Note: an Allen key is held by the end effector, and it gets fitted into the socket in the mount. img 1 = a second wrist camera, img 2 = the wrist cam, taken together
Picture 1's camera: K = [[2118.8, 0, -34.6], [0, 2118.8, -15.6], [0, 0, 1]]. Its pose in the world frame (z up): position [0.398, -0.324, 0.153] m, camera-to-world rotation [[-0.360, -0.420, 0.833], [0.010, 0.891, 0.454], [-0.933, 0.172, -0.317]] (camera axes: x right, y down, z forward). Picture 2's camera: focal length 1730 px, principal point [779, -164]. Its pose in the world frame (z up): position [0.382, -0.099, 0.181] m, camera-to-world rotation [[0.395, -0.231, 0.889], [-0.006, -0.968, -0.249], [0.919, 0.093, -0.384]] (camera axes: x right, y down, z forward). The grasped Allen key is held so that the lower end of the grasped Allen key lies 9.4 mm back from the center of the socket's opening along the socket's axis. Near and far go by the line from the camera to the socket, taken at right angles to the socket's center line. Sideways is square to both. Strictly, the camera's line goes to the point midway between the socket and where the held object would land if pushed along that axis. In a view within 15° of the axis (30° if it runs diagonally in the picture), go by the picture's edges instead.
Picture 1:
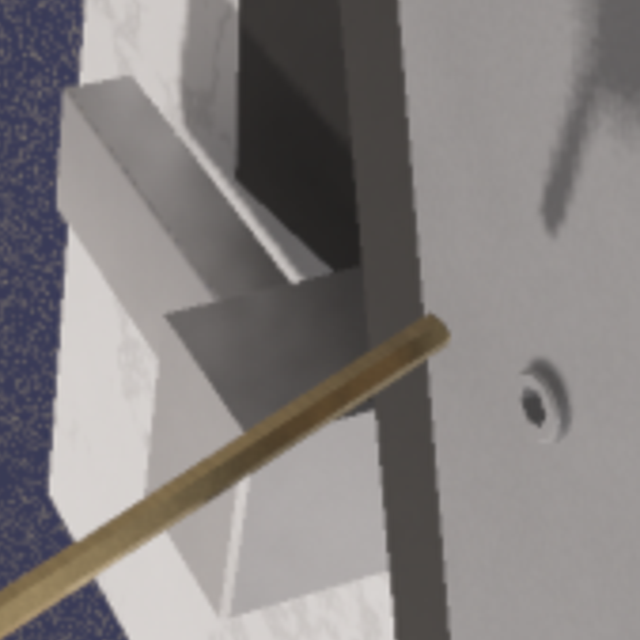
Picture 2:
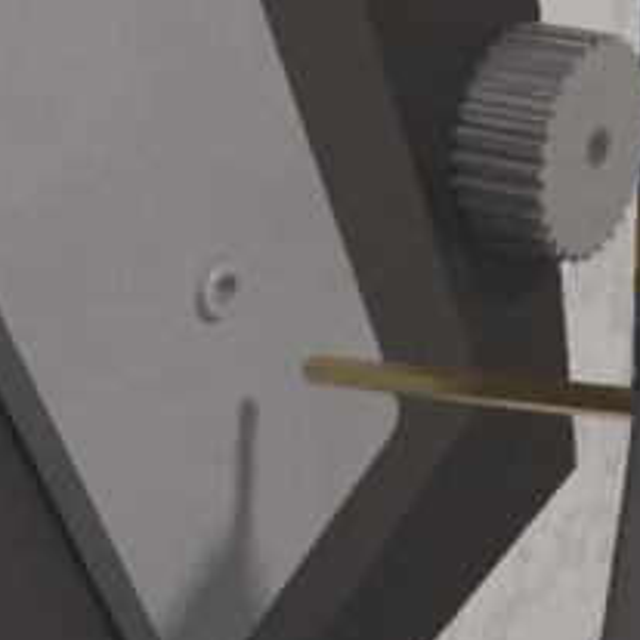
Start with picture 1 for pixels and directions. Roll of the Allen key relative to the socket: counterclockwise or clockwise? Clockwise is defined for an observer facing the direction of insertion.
clockwise

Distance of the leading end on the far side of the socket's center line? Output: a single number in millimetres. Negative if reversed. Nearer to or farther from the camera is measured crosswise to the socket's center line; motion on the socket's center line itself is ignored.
-4.7

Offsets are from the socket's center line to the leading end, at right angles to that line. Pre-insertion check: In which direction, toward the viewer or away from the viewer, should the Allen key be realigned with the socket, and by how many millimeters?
Away from the viewer, 4.7 mm

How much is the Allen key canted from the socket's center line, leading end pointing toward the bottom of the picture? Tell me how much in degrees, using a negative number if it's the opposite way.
-16

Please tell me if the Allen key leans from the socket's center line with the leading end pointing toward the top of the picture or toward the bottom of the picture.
up
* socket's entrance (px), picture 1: [533, 406]
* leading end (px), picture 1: [440, 328]
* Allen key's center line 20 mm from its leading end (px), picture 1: [264, 443]
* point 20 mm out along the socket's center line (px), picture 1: [342, 459]
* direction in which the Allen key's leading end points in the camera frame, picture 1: [0.83, -0.44, 0.33]
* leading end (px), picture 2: [311, 369]
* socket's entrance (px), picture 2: [226, 290]
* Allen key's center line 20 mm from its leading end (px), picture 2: [430, 382]
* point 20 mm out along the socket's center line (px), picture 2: [368, 324]
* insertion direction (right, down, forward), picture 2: [-0.92, -0.09, 0.38]
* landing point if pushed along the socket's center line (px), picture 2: [247, 353]
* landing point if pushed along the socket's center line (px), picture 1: [529, 305]

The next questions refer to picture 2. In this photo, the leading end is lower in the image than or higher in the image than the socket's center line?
lower

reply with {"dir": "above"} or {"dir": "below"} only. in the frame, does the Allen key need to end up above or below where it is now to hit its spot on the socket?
{"dir": "above"}

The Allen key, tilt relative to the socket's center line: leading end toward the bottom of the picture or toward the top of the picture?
down

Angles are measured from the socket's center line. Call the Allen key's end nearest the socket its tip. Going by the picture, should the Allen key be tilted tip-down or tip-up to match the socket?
tip-up
